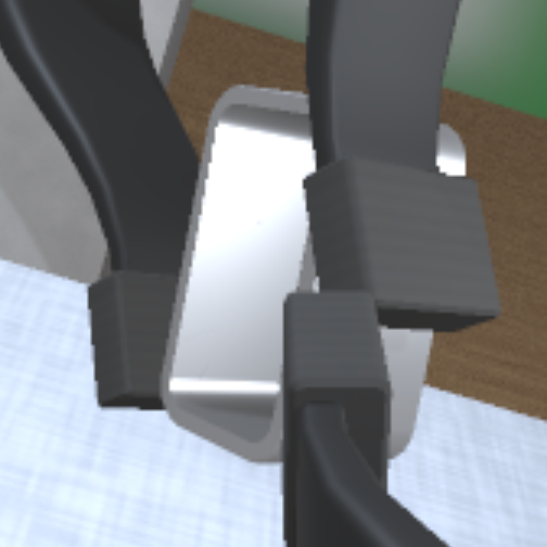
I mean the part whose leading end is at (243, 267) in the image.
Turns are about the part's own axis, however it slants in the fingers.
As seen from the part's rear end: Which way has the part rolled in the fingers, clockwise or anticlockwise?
anticlockwise
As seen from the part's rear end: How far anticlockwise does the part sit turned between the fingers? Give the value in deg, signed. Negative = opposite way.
28
